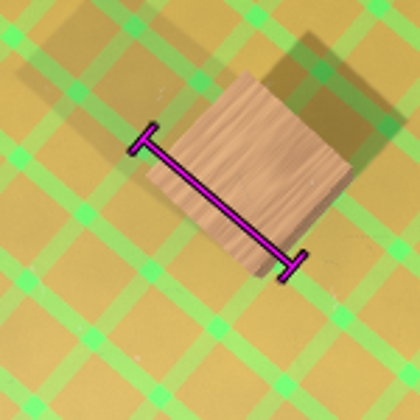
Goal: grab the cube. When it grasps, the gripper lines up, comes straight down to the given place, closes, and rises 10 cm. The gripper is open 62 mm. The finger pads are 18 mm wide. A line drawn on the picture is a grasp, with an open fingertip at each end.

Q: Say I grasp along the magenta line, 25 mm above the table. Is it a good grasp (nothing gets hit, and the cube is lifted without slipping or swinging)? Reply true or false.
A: true
